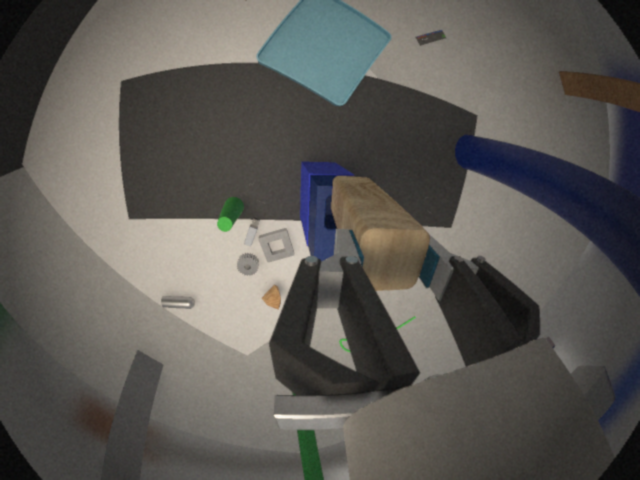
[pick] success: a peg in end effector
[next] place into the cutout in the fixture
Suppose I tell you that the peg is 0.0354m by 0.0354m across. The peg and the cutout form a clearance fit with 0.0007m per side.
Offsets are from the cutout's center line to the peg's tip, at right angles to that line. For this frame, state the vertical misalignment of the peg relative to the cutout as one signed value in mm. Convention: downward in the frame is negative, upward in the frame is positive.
+23.1 mm
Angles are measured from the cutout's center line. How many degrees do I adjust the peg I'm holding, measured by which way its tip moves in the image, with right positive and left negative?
-6.2°
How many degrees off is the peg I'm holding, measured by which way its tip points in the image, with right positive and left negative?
6.2°
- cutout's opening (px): (343, 212)
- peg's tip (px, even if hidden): (351, 195)
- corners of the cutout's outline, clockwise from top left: (326, 195), (362, 195), (358, 229), (324, 229)
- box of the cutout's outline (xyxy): [324, 195, 362, 229]
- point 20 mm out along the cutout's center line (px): (348, 220)
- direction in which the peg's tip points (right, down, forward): [-0.06, -0.46, 0.88]
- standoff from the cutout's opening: 15.2 mm
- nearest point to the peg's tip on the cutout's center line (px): (347, 218)
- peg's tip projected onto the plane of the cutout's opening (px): (346, 190)
